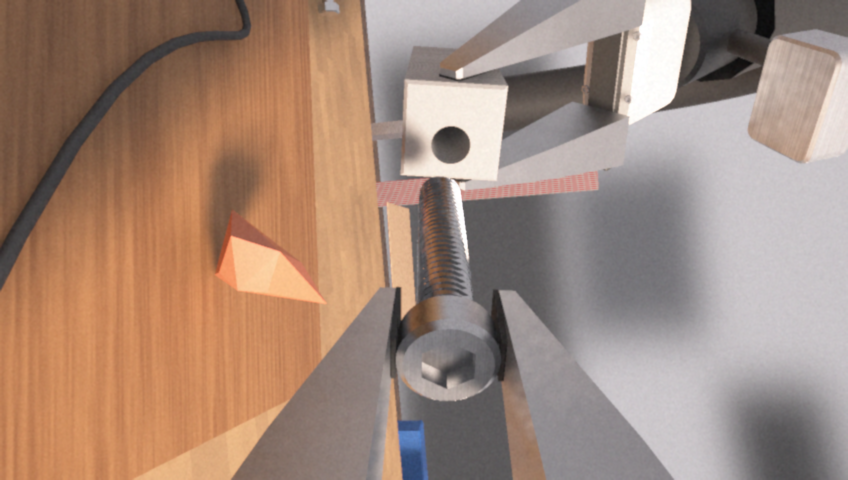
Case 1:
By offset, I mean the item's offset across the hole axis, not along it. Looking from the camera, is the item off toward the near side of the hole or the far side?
Far side
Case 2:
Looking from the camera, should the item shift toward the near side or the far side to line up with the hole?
Near side
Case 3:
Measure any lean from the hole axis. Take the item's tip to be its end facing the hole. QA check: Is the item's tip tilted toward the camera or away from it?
The tip is tilted 2° toward the camera.
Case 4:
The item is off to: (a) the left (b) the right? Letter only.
a
